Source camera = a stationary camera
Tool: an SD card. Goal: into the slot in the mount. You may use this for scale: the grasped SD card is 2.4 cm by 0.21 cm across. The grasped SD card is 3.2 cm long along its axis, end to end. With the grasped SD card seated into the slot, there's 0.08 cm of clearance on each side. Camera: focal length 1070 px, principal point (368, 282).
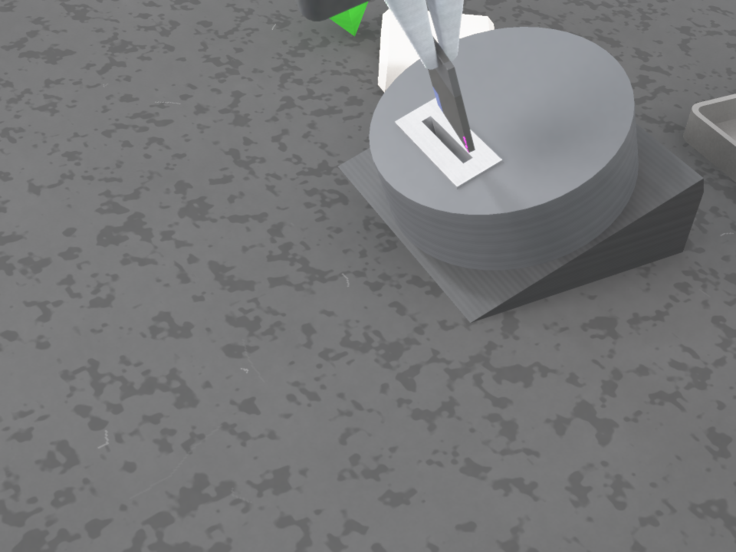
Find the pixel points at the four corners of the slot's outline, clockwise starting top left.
(421, 121), (430, 115), (473, 157), (463, 163)
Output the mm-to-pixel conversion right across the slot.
3.2
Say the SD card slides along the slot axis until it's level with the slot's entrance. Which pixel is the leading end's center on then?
(466, 168)
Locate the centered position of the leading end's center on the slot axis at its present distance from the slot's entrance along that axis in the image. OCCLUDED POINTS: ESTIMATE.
(436, 98)
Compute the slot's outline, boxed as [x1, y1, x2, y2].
[421, 115, 473, 163]
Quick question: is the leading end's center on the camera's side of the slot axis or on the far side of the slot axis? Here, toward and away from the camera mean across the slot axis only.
Camera's side
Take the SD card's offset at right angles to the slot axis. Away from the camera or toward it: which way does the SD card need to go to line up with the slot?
away
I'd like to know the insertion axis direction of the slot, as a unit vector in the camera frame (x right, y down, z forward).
[0.24, 0.61, 0.76]
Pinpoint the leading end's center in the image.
(456, 127)
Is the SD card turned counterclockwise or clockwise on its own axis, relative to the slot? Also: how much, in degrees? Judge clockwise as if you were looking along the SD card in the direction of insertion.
Clockwise, 9.5 degrees
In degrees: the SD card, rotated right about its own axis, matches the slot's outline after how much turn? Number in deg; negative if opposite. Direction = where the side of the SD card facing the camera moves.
9.5
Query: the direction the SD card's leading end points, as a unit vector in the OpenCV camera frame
[0.25, 0.60, 0.76]
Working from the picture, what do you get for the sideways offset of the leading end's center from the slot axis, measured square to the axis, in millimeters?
15.3 mm
